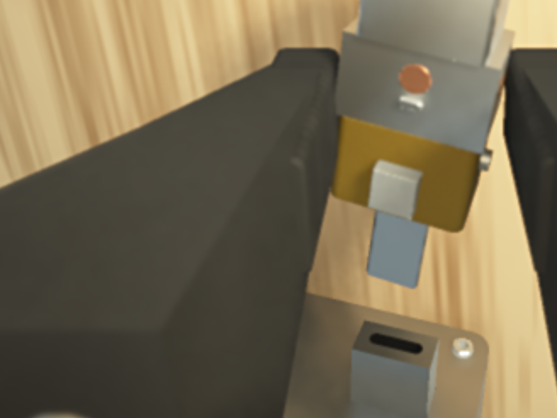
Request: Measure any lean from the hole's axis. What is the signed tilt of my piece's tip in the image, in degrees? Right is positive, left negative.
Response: -6°
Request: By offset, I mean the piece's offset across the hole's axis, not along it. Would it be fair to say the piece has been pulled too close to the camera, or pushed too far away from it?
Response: pulled
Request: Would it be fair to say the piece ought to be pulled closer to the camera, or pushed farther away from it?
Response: pushed
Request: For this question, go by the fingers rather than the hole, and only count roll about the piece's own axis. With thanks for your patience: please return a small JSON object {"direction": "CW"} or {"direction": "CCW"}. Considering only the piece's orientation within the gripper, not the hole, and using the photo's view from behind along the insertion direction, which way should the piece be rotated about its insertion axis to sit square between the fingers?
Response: {"direction": "CCW"}
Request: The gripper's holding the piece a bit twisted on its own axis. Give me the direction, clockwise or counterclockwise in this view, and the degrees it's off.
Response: Clockwise, 15°
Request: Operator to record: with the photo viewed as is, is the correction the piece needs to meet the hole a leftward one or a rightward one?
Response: Rightward
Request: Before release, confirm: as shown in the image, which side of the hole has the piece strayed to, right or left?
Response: Left
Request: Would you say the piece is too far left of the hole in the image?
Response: Yes
